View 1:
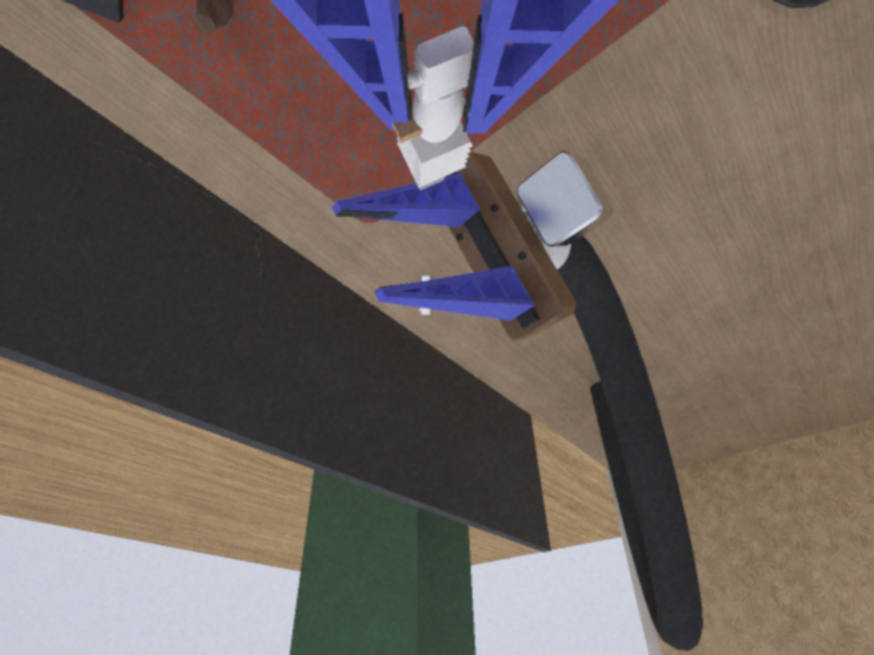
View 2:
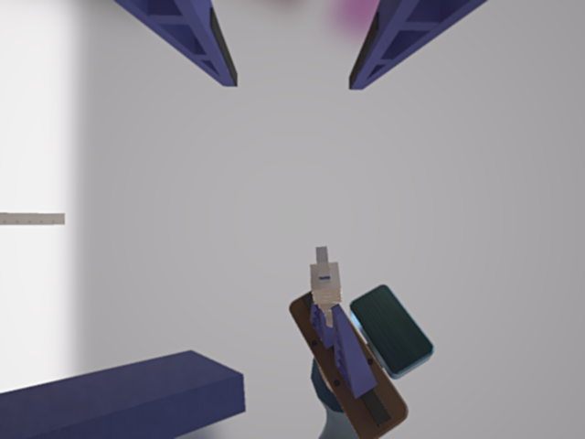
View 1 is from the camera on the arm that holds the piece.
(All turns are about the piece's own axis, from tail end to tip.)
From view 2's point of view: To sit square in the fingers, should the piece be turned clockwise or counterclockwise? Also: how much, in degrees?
27° counterclockwise
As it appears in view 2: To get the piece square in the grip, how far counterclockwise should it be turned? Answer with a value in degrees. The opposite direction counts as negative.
+27
